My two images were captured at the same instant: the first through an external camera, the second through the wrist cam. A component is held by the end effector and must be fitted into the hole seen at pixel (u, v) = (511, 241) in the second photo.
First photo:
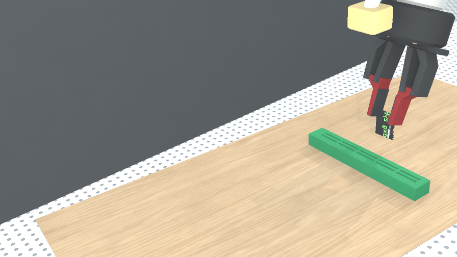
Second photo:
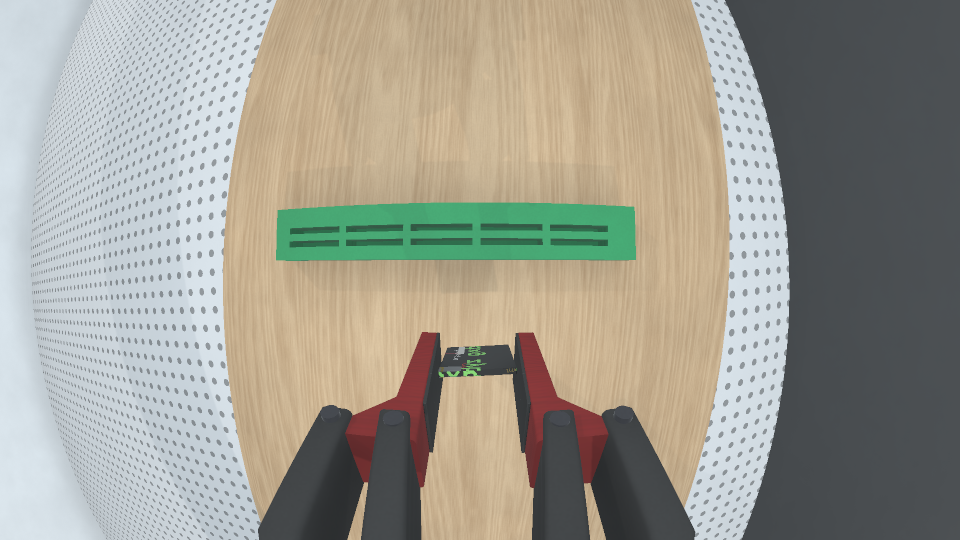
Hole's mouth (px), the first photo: [350, 145]
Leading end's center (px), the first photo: [384, 136]
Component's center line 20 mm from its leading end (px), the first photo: [385, 121]
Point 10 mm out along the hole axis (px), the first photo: [350, 137]
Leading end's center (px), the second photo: [478, 348]
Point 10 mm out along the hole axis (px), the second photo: [514, 239]
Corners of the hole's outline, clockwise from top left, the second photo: [480, 238], [542, 238], [542, 245], [480, 244]
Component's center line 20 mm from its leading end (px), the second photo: [477, 362]
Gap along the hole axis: 1.0 mm
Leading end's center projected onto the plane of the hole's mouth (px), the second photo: [478, 347]
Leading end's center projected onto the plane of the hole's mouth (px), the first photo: [384, 137]
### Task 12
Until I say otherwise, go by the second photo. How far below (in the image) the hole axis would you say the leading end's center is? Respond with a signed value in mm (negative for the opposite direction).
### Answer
42.0
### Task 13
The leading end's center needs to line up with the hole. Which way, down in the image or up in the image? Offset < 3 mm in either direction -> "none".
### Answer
Up
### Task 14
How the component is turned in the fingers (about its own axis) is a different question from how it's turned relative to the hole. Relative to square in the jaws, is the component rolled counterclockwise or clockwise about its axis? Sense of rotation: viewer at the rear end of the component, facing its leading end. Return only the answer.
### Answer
Counterclockwise
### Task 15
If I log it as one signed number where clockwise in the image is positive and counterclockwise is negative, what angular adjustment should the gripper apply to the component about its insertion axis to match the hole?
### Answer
3°
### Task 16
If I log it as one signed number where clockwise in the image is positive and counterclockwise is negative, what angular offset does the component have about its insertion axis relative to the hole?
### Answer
-3°
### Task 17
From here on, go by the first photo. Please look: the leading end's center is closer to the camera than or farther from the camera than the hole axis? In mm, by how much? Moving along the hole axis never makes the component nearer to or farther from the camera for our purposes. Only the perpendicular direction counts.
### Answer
23.2 mm farther
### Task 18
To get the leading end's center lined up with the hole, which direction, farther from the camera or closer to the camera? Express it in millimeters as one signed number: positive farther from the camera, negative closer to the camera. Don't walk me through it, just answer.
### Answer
-23.2
